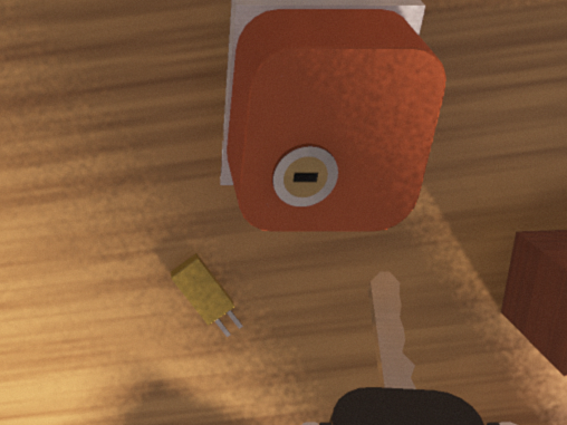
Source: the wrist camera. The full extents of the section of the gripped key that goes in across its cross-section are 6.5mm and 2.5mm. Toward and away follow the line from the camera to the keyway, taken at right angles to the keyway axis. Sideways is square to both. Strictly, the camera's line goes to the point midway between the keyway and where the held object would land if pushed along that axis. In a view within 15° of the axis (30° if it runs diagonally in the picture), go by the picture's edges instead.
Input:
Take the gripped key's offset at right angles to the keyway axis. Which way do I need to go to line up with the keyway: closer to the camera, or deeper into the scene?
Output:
Deeper into the scene.
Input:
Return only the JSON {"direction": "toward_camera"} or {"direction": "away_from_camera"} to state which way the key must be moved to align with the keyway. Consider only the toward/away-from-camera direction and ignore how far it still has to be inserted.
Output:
{"direction": "away_from_camera"}
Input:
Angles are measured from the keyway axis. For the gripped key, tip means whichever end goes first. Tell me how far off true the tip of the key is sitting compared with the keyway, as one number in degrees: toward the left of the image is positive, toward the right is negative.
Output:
-11°
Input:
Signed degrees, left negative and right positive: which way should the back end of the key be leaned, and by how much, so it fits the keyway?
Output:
+11°
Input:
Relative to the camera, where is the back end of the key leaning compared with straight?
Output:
Away from the camera
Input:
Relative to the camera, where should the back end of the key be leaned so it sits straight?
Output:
Toward the camera
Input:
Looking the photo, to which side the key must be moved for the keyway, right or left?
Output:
Left
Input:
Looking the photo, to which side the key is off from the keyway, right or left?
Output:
Right
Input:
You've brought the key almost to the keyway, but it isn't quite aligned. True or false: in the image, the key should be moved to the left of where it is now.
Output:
True
